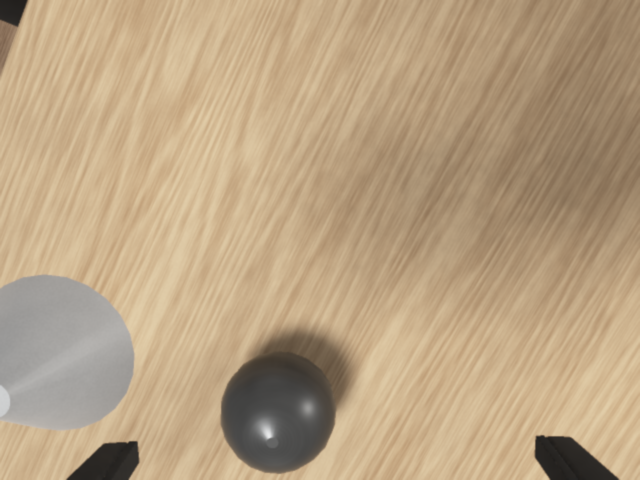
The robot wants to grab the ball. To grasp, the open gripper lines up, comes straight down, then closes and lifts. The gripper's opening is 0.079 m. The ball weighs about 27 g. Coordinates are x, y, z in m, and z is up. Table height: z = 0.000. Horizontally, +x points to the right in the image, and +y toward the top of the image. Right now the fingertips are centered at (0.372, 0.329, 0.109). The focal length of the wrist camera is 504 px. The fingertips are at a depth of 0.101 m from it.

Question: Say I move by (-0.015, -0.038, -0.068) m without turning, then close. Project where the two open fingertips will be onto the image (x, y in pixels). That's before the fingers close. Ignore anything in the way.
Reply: (177, 436) and (404, 433)

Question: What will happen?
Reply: It slips out of the fingers as they lift.

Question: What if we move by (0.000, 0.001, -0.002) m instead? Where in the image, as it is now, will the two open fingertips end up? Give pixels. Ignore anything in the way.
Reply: (142, 439) and (531, 434)

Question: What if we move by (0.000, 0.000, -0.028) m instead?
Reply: (180, 387) and (489, 382)

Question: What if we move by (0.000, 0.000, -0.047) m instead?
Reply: (198, 358) and (469, 353)

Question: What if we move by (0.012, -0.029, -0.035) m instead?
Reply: (234, 471) and (519, 467)

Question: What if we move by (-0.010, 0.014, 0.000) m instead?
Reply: (83, 383) and (485, 376)
